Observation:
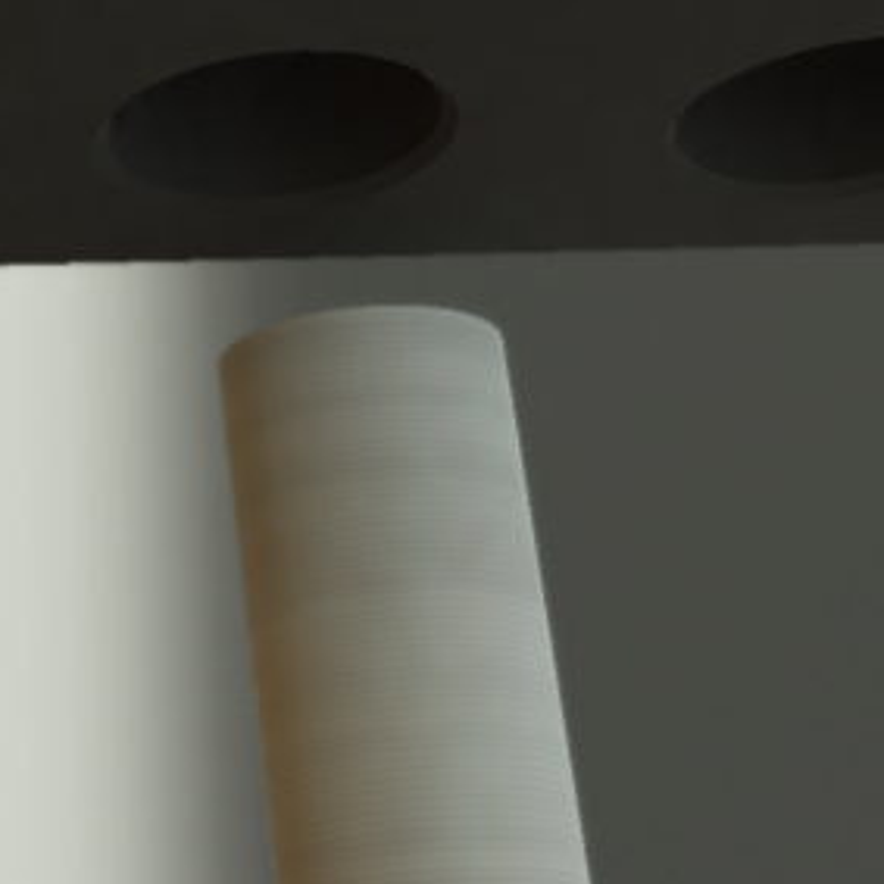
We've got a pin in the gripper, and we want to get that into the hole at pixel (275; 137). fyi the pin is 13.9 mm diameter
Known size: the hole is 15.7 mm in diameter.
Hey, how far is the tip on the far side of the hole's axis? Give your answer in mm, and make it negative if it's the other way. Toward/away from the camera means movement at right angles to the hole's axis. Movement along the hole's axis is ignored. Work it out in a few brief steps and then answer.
Tip at [358, 354], hole at [275, 137]
Gap along the axis ≈ 6.0 mm
Pushed straight in, it lands at [342, 242]
Its miss has a component of 112.1 px further from the camera
Scale that way ≈ 8.8 px/mm
Offset = 112.1 / 8.8 = 12.7 mm
Answer: 12.7

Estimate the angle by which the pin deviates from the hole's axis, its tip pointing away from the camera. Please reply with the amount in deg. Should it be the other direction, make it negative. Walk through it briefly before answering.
If it were straight, the pin would be seen about 68° from end-on
It's seen about 72° from end-on
Its rear end leans 72 - 68 = 4° further from the camera, so its tip points nearer to the camera
Answer: -4

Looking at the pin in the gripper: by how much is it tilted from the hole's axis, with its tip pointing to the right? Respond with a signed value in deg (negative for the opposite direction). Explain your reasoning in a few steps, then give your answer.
Tip at [358, 354]
20 mm back along its center line: [415, 773]
If it were straight, that would be at [418, 767]
The difference has a component of 3.8 px to the left
At about 22.15 px/mm, that's 3.8 / 22.15 = 0.2 mm
Its rear end leans asin(0.2 / 20) = 1° that way, so its tip points to the right
Answer: 1
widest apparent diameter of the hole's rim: 336 px
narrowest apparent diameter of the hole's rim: 148 px
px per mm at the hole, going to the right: 21.4
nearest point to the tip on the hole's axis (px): [291, 255]
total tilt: 4°
